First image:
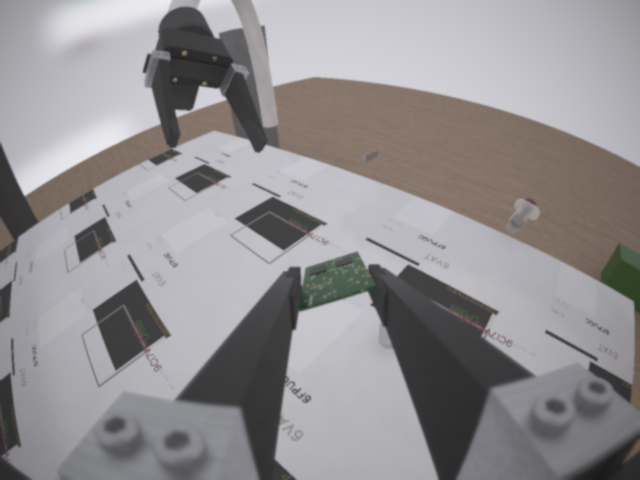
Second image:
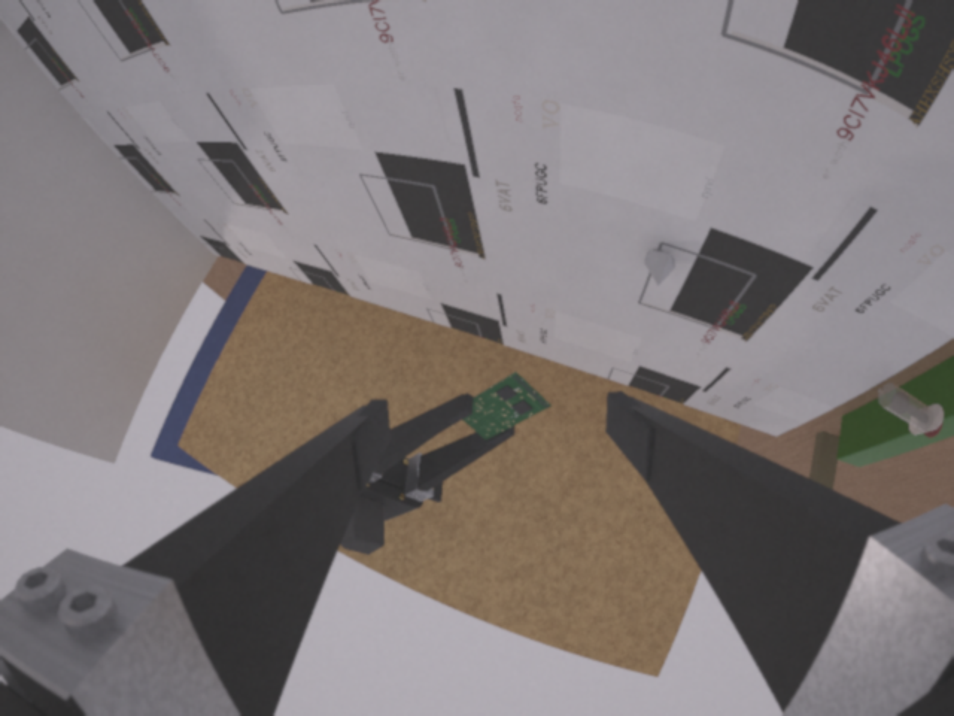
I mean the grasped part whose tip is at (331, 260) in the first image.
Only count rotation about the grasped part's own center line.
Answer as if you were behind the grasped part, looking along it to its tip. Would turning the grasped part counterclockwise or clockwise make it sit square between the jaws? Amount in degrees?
clockwise, 16 degrees

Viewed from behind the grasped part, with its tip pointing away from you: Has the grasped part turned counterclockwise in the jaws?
yes
